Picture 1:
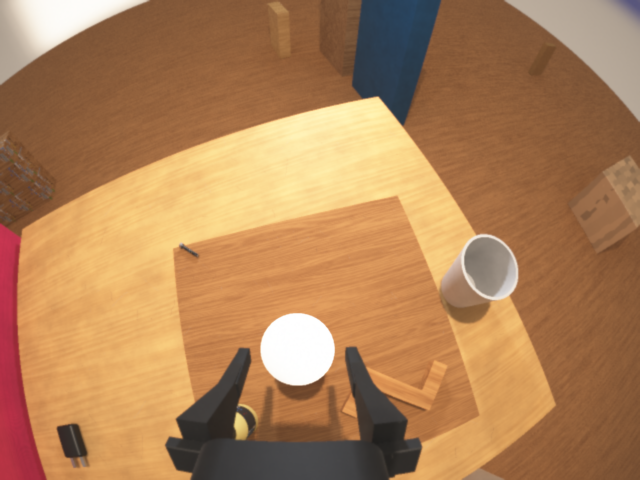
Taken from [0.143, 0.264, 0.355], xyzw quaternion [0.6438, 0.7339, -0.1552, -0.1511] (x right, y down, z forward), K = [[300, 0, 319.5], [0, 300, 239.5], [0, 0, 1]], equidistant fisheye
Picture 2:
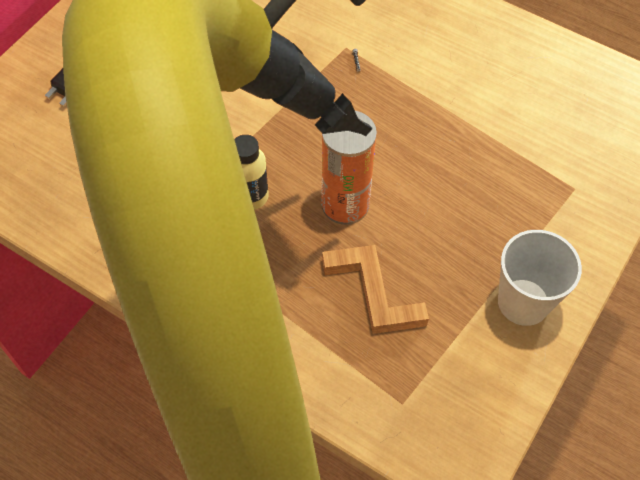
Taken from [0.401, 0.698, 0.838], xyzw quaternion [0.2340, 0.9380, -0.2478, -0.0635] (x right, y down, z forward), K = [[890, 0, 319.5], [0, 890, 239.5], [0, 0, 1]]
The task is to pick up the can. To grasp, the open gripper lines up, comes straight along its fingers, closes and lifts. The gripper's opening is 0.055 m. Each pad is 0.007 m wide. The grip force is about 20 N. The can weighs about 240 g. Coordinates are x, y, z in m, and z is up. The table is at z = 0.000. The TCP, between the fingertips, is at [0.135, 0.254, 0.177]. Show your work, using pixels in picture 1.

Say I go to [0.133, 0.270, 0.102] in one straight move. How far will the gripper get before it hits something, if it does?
Path of the gripper's tip: [297, 355] to [322, 360]
Height above the table: 0.177 m to 0.102 m
After 0.042 m, a finger hits the can at [273, 363].
Answer: About 0.042 m
